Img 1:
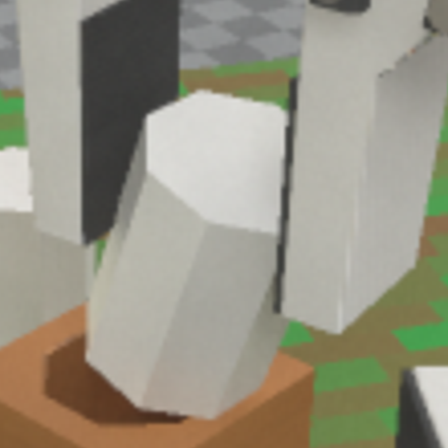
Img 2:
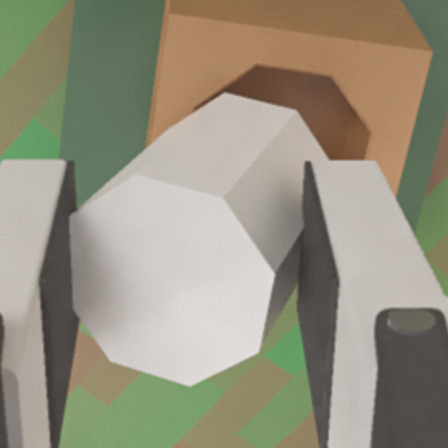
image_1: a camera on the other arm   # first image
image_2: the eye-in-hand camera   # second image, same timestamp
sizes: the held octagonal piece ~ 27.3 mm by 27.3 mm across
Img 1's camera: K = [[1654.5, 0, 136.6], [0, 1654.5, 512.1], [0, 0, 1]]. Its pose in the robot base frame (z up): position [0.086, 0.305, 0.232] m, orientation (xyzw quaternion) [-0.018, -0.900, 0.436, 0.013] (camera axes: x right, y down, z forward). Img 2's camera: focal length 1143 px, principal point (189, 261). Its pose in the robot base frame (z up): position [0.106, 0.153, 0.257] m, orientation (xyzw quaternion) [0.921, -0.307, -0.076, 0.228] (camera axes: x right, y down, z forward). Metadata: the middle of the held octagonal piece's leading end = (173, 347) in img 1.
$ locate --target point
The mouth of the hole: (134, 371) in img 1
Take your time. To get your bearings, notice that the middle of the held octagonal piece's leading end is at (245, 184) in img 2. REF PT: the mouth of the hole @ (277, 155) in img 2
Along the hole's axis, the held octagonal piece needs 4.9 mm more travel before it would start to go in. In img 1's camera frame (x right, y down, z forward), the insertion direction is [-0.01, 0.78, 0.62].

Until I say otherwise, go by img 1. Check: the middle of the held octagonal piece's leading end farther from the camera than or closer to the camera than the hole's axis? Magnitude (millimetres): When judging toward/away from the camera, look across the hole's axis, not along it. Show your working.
Img 1: leading end at (173, 347), hole at (134, 371)
Img 2: leading end at (245, 184), hole at (277, 155)
Let g be the gap along the axis, d the offset away from img 1's camera, and s the offset to the right in img 1
s ≈ 5.9 mm
In img 1 it looks 3.8 mm out along the axis: 0.83 g + 0.55 d - 0.01 s = 3.8
In img 2 it looks 3.5 mm out along the axis: 0.39 g + 0.85 d + 0.35 s = 3.5
Solving: g = 5.1 mm, d = -0.6 mm
Final answer: Closer, 0.6 mm

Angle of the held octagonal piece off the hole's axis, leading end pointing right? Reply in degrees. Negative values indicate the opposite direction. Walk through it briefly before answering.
Leading end at (173, 347)
30 mm back along its center line: (228, 202)
If it were straight, that would be at (177, 169)
The difference has a component of 50.0 px right
At about 7.07 px/mm, that's 50.0 / 7.07 = 7.1 mm
Its back end leans asin(7.1 / 30) = 14° that way, so its leading end points left
Final answer: -14

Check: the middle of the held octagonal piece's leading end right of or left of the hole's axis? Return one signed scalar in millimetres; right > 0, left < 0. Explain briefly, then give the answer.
Leading end at (173, 347), hole at (134, 371)
Gap along the axis ≈ 4.9 mm
Pushed straight in, it lands at (172, 374)
Its miss has a component of 38.1 px right
Scale that way ≈ 6.41 px/mm
Offset = 38.1 / 6.41 = 5.9 mm
Final answer: 5.9

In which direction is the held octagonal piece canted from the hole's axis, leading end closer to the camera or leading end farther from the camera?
Farther
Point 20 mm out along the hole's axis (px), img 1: (135, 258)
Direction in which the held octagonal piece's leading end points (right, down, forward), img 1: [-0.24, 0.60, 0.76]
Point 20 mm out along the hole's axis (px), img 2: (287, 209)
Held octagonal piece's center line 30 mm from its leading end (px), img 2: (183, 260)
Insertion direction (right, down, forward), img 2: [0.00, -0.47, 0.88]
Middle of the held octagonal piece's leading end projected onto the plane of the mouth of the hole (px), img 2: (243, 171)

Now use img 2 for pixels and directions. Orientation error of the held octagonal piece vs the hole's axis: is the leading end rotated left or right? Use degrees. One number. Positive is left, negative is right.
-18

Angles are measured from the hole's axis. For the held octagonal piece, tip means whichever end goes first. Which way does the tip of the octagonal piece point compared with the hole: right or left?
Right
